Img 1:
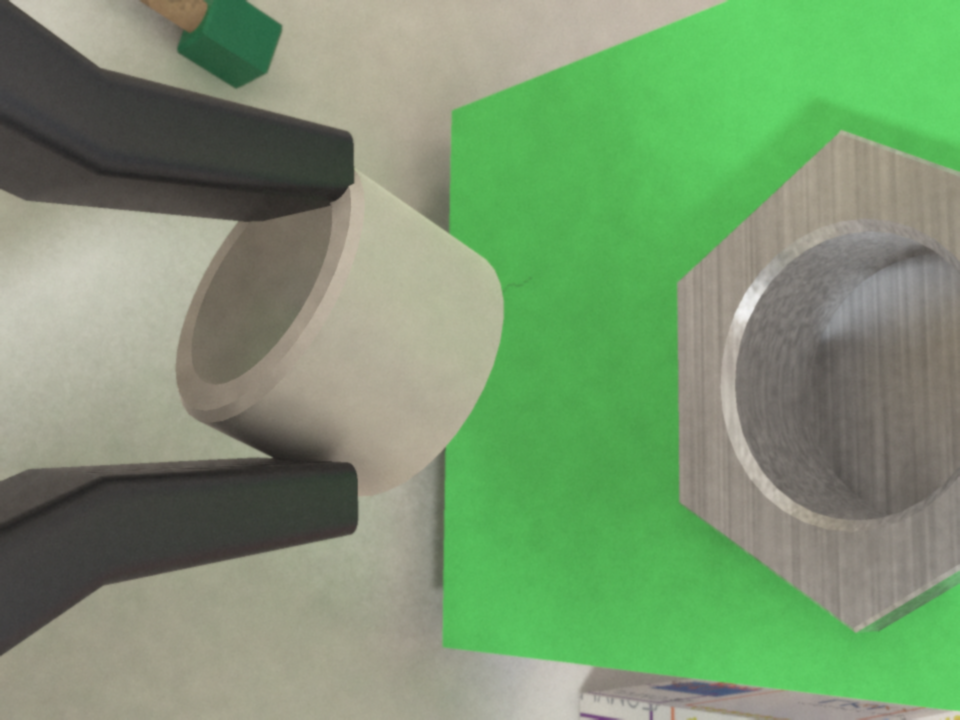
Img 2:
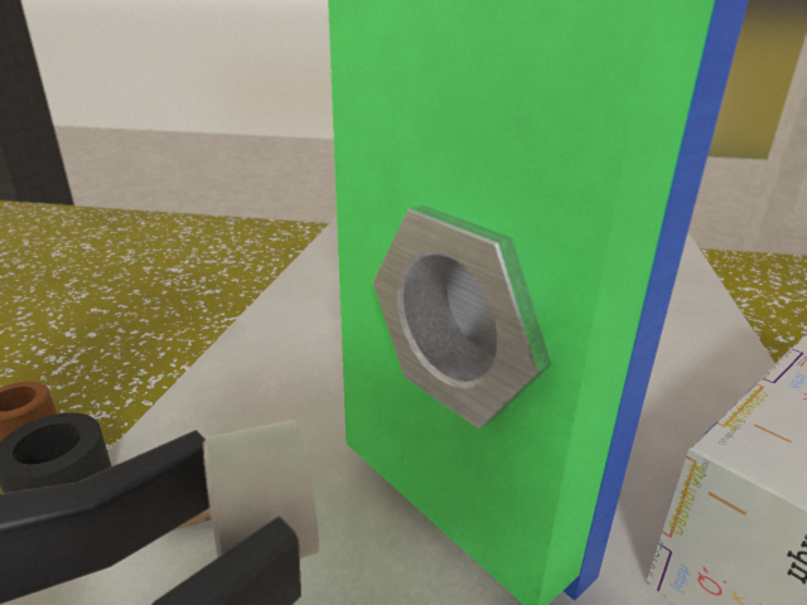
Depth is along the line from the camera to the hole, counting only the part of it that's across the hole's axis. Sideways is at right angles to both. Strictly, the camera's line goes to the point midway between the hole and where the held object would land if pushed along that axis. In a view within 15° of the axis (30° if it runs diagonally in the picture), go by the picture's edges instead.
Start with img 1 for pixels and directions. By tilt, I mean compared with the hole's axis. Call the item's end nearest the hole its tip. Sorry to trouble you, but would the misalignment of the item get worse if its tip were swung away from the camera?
No

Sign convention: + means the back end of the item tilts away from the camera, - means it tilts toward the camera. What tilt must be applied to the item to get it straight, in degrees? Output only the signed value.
-3

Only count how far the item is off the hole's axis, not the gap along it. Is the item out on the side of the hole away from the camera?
Yes

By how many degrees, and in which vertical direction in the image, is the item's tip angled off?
20° down

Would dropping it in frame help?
No

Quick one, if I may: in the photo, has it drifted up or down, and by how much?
Down, 5.8 mm
